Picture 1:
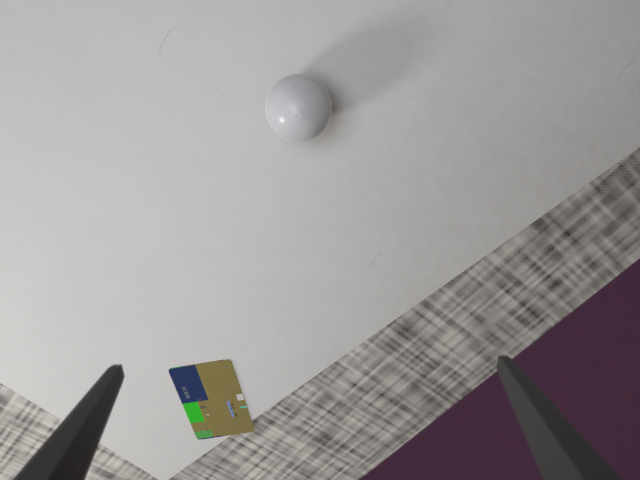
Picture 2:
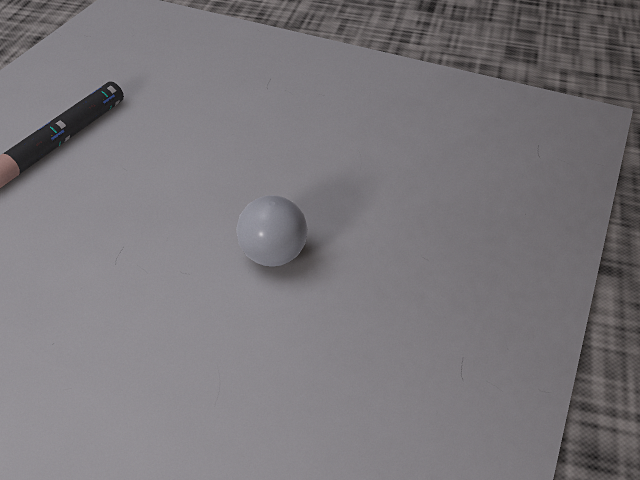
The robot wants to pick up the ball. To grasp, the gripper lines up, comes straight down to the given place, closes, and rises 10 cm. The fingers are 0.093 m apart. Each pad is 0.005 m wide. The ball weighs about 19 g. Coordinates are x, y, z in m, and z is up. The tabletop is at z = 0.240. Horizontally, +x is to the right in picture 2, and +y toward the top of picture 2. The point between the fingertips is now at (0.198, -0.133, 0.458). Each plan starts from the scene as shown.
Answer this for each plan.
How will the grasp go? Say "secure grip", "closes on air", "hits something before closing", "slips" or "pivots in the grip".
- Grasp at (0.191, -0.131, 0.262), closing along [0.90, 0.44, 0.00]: slips
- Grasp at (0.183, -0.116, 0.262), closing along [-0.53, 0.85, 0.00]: secure grip
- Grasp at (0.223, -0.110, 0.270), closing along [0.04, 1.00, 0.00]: closes on air
